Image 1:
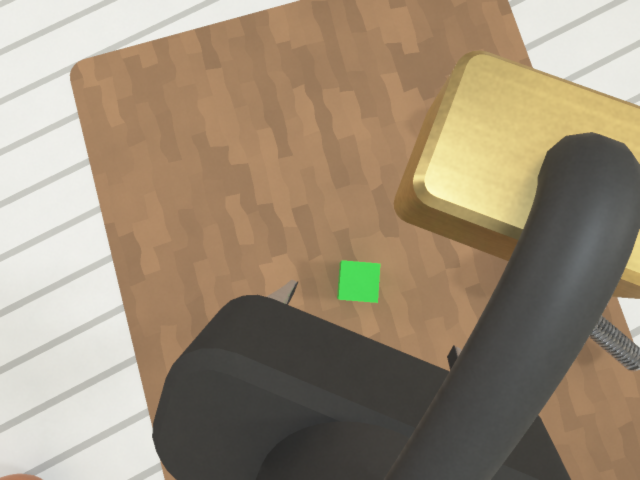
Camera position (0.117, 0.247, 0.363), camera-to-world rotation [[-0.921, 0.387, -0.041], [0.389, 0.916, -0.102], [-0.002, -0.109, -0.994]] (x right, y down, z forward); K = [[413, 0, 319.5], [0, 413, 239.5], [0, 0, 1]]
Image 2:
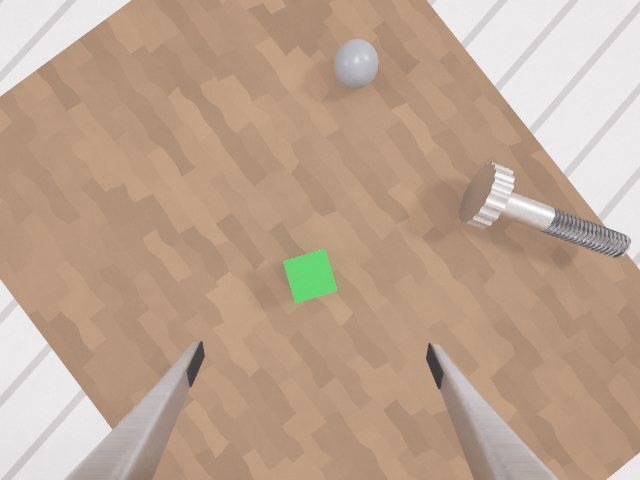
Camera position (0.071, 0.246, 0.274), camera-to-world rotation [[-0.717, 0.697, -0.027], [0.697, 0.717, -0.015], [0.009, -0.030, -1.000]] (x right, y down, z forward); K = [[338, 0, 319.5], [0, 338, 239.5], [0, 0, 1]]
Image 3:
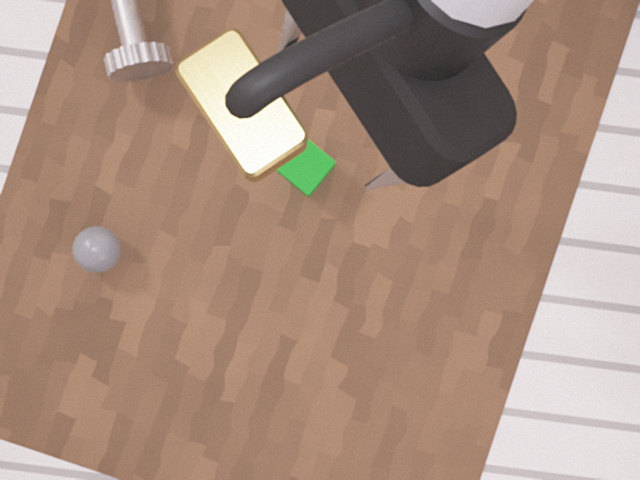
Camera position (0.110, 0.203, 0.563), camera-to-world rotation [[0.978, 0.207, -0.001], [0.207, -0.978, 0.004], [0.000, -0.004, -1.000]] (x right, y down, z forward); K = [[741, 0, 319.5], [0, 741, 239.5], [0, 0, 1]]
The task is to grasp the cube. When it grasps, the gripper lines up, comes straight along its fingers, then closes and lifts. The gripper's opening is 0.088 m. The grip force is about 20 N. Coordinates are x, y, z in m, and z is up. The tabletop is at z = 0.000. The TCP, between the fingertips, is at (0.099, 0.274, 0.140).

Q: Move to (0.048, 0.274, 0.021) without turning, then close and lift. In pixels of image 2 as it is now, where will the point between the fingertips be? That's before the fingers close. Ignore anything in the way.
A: (364, 254)

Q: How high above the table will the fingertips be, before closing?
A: 0.021 m

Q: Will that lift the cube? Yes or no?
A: No
